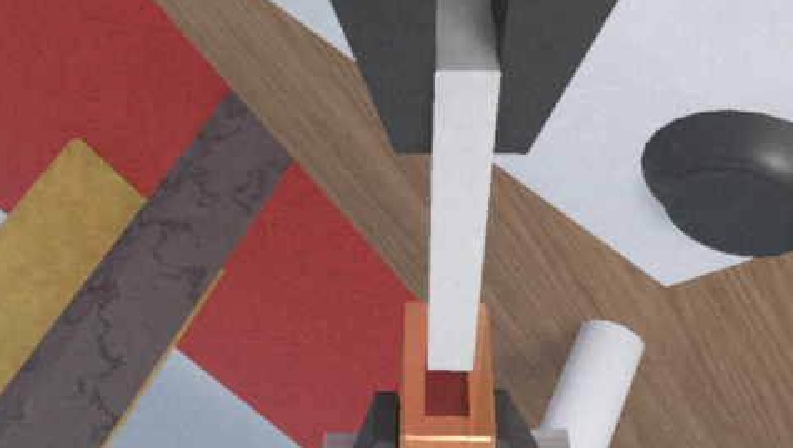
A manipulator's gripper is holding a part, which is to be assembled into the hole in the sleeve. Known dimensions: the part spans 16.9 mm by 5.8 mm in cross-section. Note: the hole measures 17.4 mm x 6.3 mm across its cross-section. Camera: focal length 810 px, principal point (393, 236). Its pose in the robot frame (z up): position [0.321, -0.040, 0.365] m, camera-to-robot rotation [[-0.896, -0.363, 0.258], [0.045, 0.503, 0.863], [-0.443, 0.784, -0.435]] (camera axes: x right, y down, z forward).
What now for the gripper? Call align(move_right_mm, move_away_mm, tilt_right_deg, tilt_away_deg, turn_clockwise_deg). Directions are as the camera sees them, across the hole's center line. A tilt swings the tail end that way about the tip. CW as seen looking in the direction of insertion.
align(0.0, 0.0, 0, 0, 0)
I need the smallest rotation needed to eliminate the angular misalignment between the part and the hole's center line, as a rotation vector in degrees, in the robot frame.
[0, 0, 0]
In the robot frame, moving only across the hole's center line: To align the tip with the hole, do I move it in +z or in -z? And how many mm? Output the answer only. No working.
0.0 mm
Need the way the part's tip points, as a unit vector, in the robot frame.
[-0.08, 0.97, 0.22]
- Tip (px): (448, 319)
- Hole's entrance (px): (446, 365)
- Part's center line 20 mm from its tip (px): (454, 217)
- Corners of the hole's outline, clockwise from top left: (425, 318), (465, 318), (470, 416), (425, 416)
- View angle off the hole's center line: 35°
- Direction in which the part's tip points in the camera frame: [0.02, 0.69, 0.72]
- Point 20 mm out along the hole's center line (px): (451, 276)
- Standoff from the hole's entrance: 10.9 mm
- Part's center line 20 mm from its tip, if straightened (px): (454, 217)
